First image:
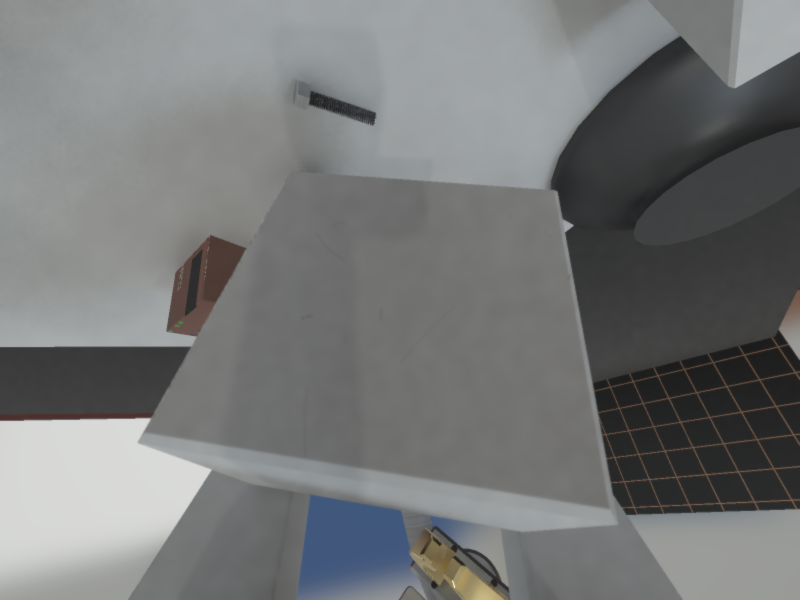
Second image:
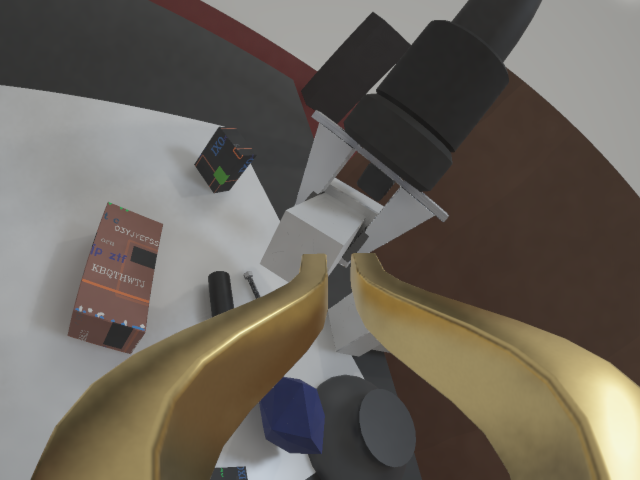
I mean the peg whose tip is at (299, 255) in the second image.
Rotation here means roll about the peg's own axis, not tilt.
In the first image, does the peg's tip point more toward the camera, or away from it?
Away
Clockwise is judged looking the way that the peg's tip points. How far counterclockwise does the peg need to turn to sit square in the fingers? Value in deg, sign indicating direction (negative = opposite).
9
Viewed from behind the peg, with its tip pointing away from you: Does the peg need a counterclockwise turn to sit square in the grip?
Yes
